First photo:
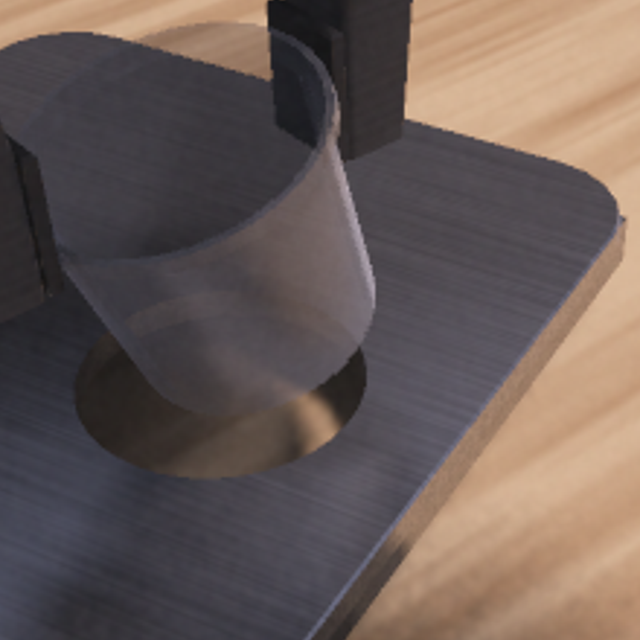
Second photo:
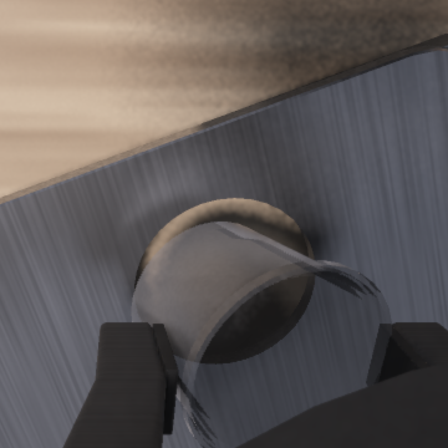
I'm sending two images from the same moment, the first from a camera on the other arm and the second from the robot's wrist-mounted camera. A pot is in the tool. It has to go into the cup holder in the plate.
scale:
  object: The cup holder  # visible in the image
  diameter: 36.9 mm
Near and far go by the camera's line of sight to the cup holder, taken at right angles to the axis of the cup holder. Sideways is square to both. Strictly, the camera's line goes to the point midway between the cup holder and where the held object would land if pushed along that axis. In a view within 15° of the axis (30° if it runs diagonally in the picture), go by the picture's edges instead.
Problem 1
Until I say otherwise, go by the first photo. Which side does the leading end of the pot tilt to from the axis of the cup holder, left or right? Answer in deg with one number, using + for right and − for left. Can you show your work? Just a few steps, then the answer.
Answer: Leading end at (255, 315)
30 mm back along its center line: (168, 138)
If it were straight, that would be at (234, 102)
The difference has a component of 69.5 px left
At about 9.17 px/mm, that's 69.5 / 9.17 = 7.6 mm
Its back end leans asin(7.6 / 30) = 15° that way, so its leading end points right
Final answer: 15
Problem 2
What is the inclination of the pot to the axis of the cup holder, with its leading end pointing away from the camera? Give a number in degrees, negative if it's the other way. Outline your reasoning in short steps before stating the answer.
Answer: If it were straight, the pot would be seen about 53° from end-on
It's seen about 45° from end-on
Its back end leans 53 - 45 = 8° towards the camera, so its leading end points away from the camera
Final answer: 8
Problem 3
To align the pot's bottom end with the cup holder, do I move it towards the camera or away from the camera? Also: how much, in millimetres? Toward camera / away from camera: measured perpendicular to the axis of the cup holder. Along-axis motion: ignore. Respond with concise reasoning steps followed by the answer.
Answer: The first photo: leading end at (255, 315), cup holder at (221, 377)
The second photo: leading end at (204, 297), cup holder at (224, 285)
Let g be the gap along the axis, d the offset away from the first photo's camera, and s the offset to the right in the first photo
s ≈ 5.1 mm
In the first photo it looks 7.2 mm out along the axis: 0.77 g + 0.64 d - 0.01 s = 7.2
In the second photo it looks -4.3 mm across the axis (right is positive): -0.89 d - 0.45 s = -4.3
Solving: g = 7.5 mm, d = 2.3 mm
Final answer: Towards, 2.3 mm
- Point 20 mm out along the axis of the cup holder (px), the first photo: (205, 248)
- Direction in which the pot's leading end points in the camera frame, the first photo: [0.20, 0.57, 0.80]
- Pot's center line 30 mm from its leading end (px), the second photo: (290, 372)
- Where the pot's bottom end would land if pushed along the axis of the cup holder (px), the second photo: (197, 282)
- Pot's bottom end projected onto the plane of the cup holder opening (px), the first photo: (260, 362)
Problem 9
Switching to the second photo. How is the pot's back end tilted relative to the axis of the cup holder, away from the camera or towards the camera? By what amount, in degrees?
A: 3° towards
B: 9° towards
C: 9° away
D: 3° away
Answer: C
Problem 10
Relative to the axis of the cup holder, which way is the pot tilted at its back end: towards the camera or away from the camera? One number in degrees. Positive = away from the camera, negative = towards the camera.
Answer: 9
